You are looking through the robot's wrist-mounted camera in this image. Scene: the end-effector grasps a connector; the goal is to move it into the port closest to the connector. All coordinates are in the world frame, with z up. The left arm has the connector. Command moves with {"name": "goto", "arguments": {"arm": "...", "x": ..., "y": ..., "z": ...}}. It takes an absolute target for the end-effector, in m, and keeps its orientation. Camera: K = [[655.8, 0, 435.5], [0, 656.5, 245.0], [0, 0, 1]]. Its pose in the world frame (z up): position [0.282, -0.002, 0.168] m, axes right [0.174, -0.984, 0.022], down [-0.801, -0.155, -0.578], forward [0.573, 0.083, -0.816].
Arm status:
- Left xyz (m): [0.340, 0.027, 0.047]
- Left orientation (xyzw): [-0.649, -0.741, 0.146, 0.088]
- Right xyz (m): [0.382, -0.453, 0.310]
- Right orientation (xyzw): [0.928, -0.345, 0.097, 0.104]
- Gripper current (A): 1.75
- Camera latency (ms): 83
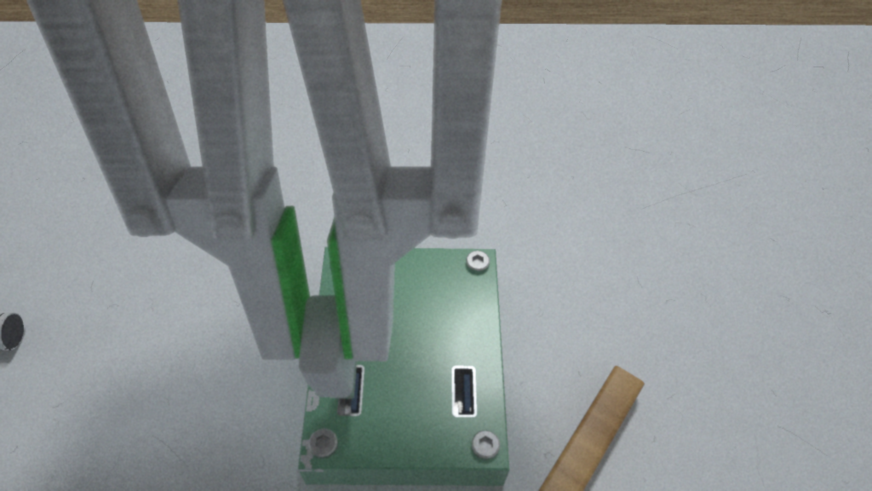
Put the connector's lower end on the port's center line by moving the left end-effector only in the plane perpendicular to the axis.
{"name": "goto", "arguments": {"arm": "left", "x": 0.341, "y": 0.027, "z": 0.047}}

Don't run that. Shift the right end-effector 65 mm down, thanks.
{"name": "goto", "arguments": {"arm": "right", "x": 0.382, "y": -0.453, "z": 0.245}}
